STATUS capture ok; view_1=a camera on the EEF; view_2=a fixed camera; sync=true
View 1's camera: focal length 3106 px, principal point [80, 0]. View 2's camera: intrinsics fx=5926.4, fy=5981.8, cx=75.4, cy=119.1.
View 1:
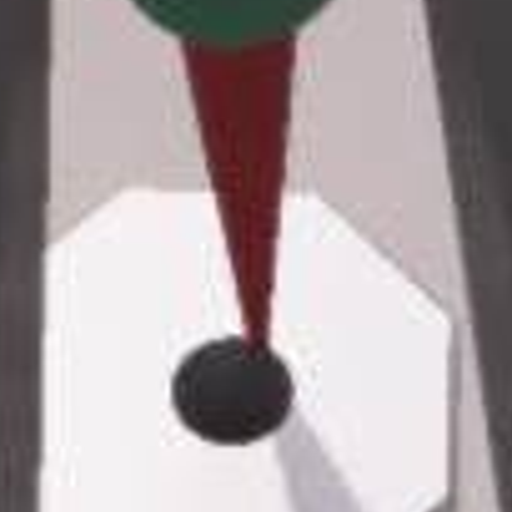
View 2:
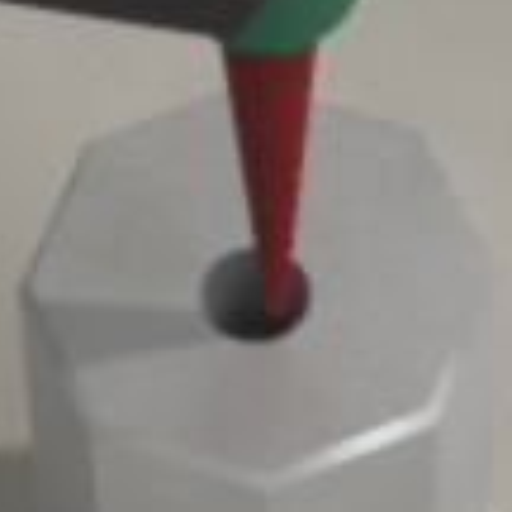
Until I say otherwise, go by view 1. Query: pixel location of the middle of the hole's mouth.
[232, 390]
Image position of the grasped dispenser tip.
[258, 345]
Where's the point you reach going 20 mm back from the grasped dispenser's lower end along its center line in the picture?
[247, 174]
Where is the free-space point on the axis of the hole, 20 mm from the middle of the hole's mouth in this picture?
[219, 224]
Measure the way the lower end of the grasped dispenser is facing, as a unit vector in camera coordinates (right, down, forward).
[0.08, 0.59, 0.80]
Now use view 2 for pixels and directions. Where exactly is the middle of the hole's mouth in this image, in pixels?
[255, 294]
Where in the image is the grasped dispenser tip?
[275, 306]
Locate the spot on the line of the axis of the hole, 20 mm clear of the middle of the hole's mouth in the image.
[251, 143]
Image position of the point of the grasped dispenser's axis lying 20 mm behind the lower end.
[271, 154]
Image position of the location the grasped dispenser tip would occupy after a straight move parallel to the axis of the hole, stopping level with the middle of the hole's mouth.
[275, 321]
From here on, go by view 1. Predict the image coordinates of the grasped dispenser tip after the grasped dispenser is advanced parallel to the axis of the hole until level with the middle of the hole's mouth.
[259, 361]
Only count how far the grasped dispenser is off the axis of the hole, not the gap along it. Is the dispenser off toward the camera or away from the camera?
away from the camera
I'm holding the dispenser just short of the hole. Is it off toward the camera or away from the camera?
It's off away from the camera.
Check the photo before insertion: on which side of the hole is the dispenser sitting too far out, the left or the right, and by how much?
The right, 1.9 mm
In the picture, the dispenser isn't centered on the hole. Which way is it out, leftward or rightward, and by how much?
Rightward, 1.9 mm
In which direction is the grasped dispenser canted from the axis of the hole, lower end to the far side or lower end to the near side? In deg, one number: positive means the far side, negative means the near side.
0
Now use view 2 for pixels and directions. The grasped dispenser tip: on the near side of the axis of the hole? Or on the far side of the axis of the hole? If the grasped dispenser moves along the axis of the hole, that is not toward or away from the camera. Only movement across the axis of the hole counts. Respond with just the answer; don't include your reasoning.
near side
